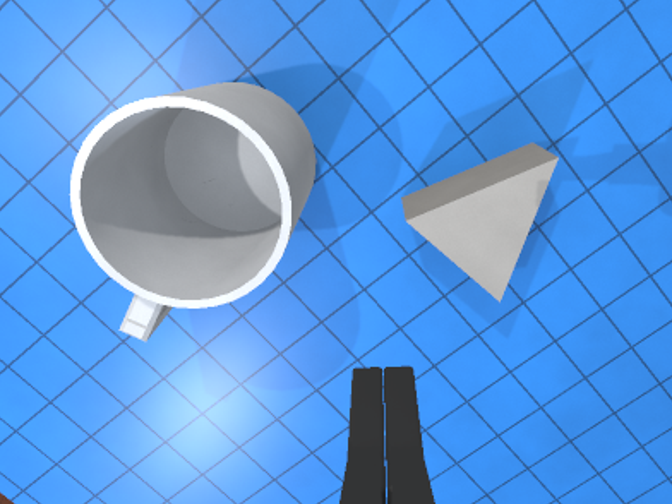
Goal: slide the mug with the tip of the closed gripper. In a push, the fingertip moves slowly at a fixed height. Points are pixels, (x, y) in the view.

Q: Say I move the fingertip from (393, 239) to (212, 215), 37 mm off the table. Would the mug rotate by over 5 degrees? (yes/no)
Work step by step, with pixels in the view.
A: In the view, it goes mostly left.
The center of mass is at (213, 189).
The push's line passes below the center of mass.
Pushing left, below the center of mass, turns it clockwise.
Answer: yes
